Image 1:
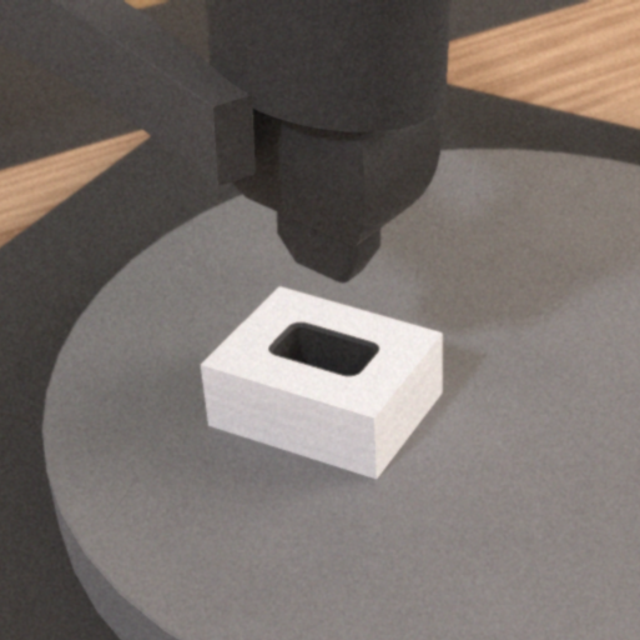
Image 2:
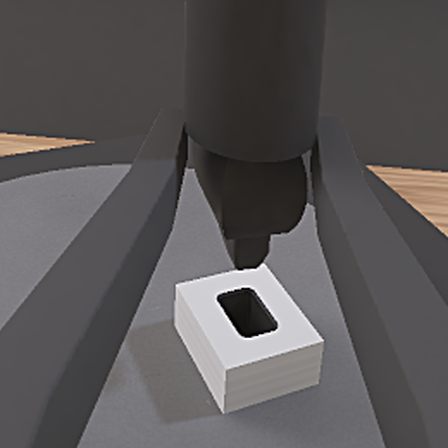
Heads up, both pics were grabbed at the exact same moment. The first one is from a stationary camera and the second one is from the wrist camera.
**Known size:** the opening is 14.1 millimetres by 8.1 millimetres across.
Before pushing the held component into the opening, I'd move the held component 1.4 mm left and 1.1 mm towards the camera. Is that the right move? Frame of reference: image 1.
Not yet. Swing the held component's top 2 degrees left, pivoting on its leading end. Twist it 9 degrees counterclockwise, as seen from its top. Then make that move, and push it straight in.

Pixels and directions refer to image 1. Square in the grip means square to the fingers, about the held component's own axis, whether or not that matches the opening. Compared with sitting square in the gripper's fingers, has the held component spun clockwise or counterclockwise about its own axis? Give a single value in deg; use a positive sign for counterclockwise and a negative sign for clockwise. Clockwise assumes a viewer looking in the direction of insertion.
17
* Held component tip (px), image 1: (329, 264)
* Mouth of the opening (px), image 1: (324, 348)
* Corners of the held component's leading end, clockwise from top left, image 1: (292, 261), (314, 245), (366, 268), (343, 284)
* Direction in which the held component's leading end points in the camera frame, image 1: [-0.10, 0.77, 0.63]
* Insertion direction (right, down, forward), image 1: [-0.06, 0.79, 0.62]
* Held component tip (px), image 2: (242, 257)
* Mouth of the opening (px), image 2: (246, 311)
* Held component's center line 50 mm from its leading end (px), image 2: (253, 27)
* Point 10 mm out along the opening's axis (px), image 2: (249, 273)
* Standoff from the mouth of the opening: 14.1 mm
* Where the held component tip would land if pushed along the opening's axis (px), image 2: (238, 311)
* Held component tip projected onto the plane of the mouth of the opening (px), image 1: (333, 343)

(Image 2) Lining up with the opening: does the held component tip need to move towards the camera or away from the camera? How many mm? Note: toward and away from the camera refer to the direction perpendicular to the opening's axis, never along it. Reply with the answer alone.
Away, 0.2 mm

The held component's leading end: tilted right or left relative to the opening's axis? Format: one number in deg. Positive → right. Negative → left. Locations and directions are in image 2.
1
